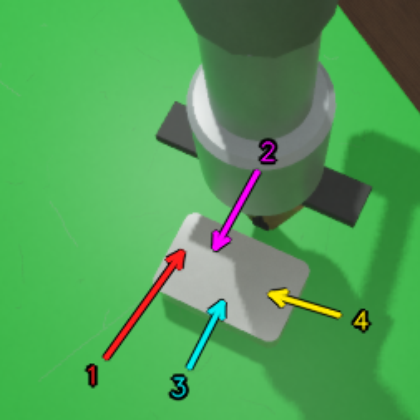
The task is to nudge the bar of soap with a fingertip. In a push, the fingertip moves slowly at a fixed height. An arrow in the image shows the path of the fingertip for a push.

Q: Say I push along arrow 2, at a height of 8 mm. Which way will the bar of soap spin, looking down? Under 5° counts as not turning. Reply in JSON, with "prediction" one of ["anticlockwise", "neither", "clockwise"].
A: {"prediction": "anticlockwise"}
